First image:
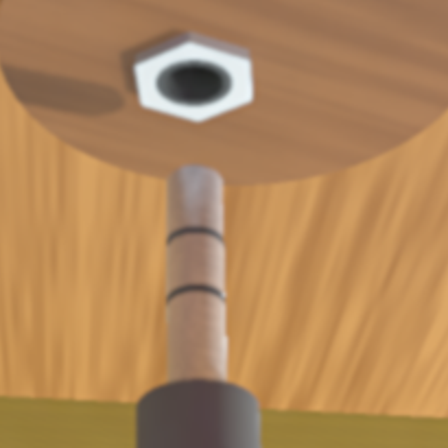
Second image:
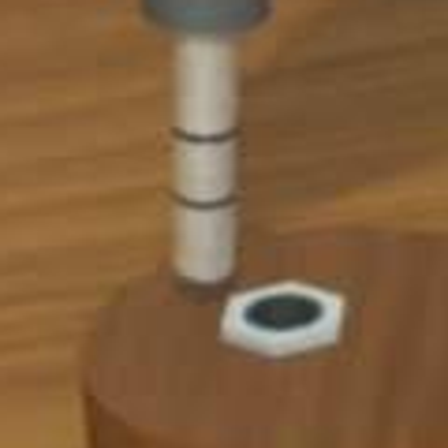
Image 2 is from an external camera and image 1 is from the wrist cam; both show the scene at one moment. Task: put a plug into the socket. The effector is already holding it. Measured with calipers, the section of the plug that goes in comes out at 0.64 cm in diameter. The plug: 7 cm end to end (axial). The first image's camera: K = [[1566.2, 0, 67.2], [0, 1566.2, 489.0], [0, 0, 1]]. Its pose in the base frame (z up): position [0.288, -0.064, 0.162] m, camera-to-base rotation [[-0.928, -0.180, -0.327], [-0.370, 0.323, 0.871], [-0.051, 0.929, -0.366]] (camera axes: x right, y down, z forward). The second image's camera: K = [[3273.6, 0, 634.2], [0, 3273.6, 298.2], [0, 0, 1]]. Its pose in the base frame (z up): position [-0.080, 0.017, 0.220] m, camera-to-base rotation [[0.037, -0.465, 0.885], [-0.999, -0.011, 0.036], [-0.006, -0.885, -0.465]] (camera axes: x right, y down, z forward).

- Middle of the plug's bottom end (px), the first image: [193, 176]
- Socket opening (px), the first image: [194, 83]
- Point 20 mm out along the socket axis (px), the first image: [190, 241]
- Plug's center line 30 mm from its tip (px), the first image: [197, 408]
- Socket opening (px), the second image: [283, 312]
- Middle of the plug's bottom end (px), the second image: [204, 273]
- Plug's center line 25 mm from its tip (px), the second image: [205, 54]
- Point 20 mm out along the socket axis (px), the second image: [272, 142]
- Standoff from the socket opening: 6.5 mm
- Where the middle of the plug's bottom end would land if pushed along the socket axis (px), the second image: [208, 328]
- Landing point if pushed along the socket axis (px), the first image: [194, 127]
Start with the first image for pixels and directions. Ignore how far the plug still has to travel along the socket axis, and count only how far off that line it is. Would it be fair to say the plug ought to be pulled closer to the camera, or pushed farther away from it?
pulled
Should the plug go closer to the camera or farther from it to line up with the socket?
Closer
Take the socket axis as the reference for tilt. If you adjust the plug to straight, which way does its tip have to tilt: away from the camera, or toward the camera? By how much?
Toward the camera, 4 degrees
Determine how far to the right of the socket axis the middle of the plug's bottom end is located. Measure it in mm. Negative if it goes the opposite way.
+0.2
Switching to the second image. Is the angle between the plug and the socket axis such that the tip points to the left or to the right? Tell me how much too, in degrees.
Left, 4°
